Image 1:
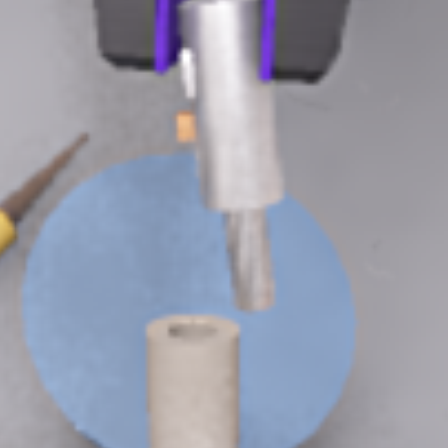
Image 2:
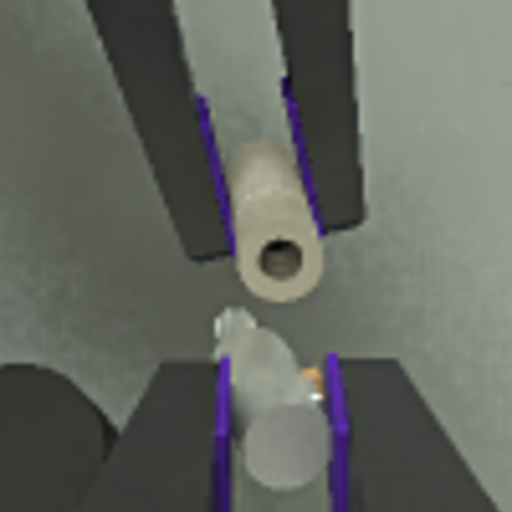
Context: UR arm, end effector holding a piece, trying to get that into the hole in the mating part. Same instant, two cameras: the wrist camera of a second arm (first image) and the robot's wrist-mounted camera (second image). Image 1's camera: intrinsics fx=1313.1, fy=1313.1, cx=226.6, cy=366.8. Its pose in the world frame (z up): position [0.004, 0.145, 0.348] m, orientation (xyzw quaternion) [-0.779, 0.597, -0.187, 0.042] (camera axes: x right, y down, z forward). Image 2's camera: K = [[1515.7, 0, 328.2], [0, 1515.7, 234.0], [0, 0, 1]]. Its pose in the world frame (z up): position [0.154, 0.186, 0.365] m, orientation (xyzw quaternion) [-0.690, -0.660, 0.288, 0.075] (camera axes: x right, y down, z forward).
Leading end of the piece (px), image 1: x=255, y=305
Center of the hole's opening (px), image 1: x=192, y=330
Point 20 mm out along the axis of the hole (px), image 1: x=191, y=163
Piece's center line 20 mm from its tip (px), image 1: x=236, y=145
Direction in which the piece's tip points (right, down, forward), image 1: [0.12, 0.93, 0.35]
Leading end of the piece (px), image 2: x=234, y=326
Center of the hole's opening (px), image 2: x=281, y=260
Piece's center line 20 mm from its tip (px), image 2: x=260, y=386
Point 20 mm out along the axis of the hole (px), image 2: x=292, y=313
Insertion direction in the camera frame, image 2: [-0.10, -0.29, 0.95]
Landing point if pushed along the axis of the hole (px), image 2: x=234, y=325
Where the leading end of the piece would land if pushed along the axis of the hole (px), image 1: x=255, y=308

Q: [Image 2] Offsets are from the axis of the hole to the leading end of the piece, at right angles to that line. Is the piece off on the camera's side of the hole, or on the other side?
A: the other side

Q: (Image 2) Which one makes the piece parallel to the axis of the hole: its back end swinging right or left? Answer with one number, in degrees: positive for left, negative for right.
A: 7

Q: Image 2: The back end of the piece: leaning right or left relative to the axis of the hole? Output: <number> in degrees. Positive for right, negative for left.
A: 7

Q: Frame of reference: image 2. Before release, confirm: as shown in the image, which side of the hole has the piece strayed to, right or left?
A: Left

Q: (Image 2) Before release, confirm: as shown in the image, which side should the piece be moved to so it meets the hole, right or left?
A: Right

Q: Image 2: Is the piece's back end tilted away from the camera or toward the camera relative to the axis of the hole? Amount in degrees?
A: 2° away

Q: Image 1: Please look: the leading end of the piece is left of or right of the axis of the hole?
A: Right

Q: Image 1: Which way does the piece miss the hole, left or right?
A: right

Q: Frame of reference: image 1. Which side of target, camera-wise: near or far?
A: Far.

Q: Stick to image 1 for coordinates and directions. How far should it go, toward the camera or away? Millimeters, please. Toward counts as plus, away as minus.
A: +8 mm
